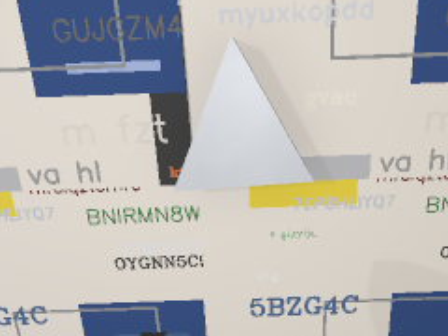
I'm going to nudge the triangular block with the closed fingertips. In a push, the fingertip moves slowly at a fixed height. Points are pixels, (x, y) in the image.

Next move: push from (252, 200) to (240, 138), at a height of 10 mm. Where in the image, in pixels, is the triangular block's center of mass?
(240, 133)

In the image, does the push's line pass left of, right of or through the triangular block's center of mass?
Through it

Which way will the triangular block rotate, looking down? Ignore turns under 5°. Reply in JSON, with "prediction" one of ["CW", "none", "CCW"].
{"prediction": "none"}
